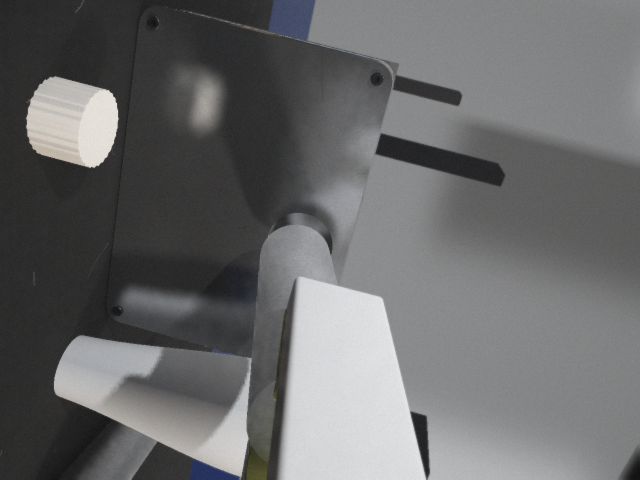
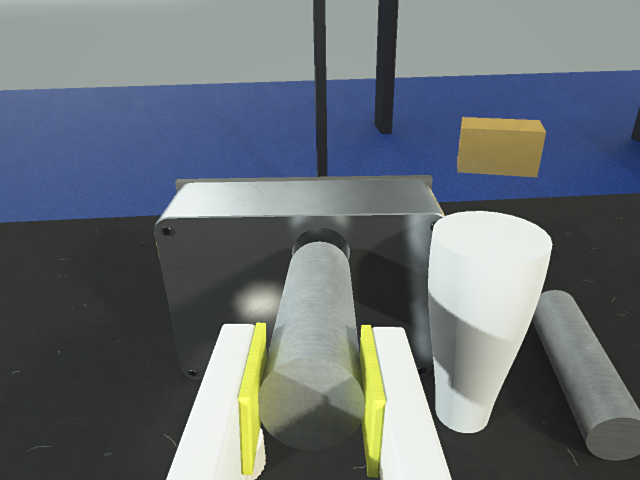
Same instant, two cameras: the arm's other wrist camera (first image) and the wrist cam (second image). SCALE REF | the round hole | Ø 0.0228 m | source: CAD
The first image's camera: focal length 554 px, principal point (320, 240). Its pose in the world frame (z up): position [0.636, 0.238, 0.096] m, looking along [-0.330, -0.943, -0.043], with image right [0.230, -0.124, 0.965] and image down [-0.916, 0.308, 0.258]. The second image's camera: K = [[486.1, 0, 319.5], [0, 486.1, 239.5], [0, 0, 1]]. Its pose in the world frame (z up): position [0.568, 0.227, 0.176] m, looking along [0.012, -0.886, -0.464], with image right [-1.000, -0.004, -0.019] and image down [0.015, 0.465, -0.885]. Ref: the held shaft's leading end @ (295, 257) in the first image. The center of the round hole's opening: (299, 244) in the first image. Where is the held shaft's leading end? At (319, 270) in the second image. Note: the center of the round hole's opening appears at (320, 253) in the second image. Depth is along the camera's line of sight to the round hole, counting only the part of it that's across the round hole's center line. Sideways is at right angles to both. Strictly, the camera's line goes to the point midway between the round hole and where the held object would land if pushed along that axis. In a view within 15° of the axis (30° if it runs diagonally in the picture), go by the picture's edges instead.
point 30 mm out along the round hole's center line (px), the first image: (283, 277)
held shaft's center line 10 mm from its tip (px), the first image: (296, 270)
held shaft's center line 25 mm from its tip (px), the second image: (317, 297)
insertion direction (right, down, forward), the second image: [0.00, -0.46, 0.89]
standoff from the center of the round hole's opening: 14.2 mm
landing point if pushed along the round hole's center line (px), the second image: (319, 252)
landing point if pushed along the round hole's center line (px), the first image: (302, 243)
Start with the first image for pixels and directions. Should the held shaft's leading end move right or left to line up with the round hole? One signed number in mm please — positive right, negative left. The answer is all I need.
-0.6
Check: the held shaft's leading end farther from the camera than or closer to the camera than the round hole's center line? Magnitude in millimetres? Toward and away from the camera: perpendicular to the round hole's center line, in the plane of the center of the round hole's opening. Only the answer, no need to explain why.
0.7 mm closer
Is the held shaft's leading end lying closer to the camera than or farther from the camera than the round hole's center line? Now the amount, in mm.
0.7 mm closer
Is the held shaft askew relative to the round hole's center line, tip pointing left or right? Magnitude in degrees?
11° left
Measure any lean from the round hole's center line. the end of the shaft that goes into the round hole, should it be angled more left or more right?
right
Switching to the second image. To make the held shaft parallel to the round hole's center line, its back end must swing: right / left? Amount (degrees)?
1° right
